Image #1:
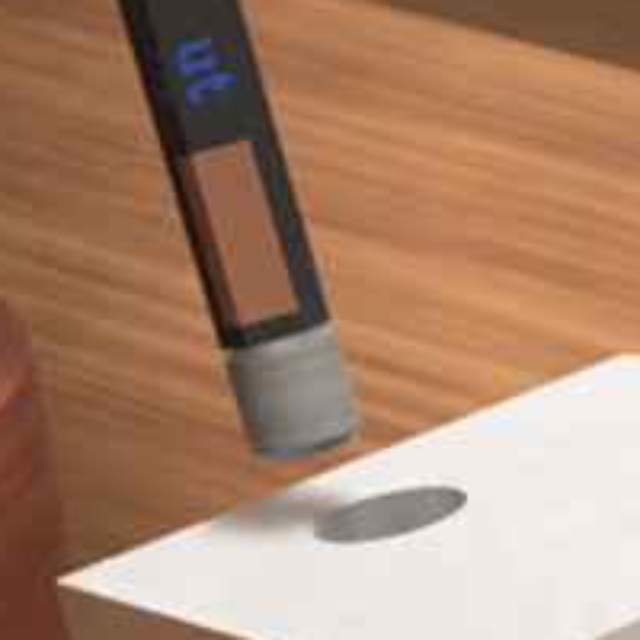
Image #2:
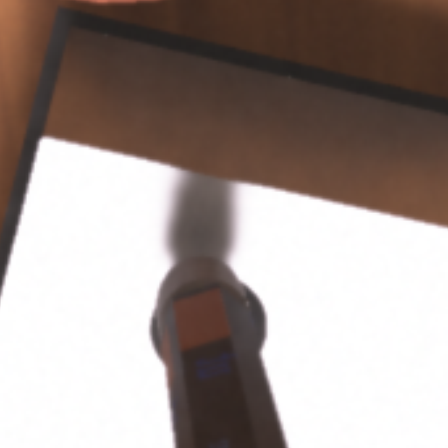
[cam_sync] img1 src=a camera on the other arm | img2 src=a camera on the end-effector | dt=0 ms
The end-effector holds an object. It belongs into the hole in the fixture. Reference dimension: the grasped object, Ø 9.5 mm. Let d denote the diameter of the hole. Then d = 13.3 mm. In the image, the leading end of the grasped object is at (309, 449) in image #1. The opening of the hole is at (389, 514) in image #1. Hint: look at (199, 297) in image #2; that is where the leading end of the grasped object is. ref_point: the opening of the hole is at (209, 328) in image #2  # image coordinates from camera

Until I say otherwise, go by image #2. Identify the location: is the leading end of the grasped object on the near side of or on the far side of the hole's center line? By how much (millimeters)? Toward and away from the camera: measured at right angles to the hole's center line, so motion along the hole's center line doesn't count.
6 mm to the near side

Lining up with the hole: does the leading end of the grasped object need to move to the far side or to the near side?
far side

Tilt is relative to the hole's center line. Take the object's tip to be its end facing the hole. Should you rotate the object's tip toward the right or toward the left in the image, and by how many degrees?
Toward the right, 3.5°

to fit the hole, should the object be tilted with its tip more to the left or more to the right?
right

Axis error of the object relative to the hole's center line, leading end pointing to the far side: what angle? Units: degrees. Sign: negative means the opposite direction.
6.9

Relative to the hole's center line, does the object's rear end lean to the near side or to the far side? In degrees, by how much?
6.9° to the near side

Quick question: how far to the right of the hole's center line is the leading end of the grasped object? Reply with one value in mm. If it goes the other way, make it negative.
-1

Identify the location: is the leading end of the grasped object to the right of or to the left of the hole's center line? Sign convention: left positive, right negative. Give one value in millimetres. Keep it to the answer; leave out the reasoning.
1

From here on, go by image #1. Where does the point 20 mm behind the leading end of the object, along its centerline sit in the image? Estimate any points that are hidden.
(241, 217)

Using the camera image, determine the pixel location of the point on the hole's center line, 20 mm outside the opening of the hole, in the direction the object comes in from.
(333, 284)

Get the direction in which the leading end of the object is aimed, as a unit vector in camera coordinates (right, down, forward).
[0.25, 0.95, 0.21]

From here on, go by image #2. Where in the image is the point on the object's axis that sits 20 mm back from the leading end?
(212, 361)

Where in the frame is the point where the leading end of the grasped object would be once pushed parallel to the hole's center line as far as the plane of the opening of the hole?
(199, 274)

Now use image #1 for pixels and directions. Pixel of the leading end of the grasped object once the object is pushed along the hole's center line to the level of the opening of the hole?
(326, 516)

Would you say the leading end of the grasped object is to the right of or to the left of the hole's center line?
left

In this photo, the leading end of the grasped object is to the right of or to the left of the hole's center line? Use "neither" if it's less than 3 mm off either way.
left
